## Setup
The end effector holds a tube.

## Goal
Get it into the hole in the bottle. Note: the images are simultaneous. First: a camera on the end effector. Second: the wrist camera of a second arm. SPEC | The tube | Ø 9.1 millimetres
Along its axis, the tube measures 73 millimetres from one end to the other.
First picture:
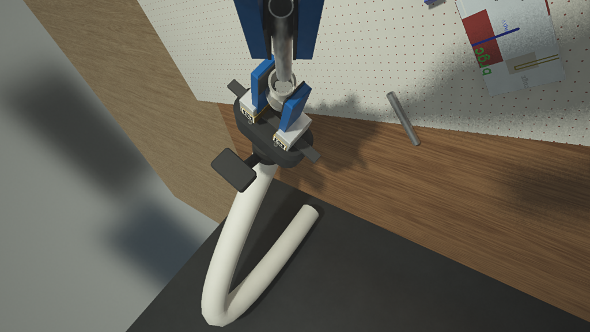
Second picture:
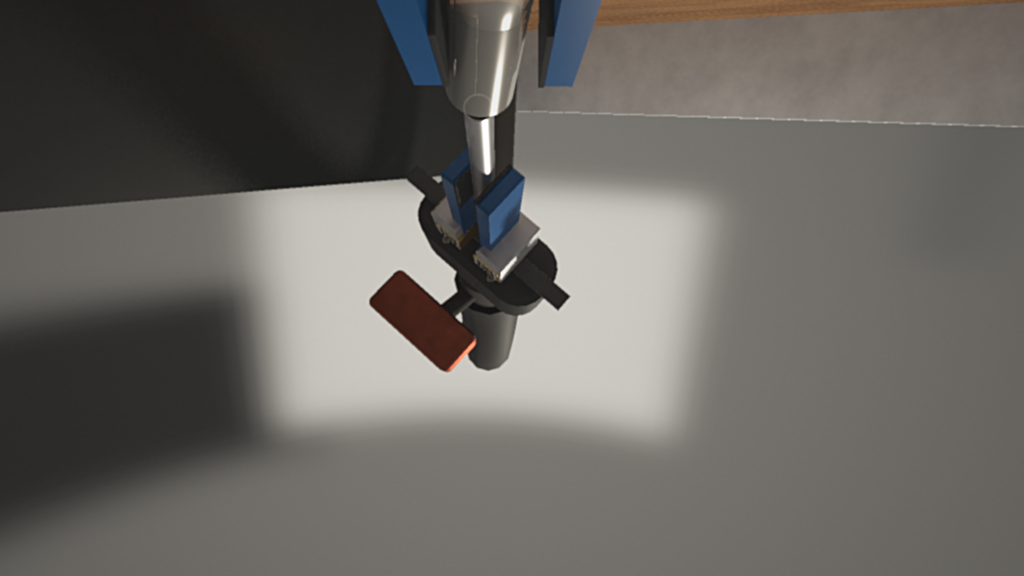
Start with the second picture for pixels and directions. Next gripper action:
Swing the tube's rear end 5.5° left and 6.1° toward the camera, pivoting on its leading end. Shift the tube 2 mm toward the camera. Then guide it straight in.
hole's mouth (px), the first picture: (282, 81)
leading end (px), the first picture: (283, 74)
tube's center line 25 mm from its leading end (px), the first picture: (283, 58)
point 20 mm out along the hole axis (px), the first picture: (282, 75)
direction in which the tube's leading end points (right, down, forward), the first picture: [-0.02, 0.03, 1.00]
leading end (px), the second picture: (478, 107)
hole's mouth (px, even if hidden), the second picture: (479, 88)
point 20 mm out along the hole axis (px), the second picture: (474, 129)
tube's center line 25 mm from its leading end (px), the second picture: (481, 145)
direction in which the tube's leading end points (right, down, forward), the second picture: [0.03, -0.17, -0.98]
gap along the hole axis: 12 mm
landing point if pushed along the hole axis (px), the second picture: (481, 81)
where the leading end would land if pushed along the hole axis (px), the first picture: (283, 78)
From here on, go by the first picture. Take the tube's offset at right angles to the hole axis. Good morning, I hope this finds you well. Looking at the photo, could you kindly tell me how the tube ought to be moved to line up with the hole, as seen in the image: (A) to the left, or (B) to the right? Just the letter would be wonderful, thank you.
A
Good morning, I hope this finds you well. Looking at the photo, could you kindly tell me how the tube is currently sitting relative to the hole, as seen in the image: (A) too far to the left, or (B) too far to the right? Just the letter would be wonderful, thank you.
B
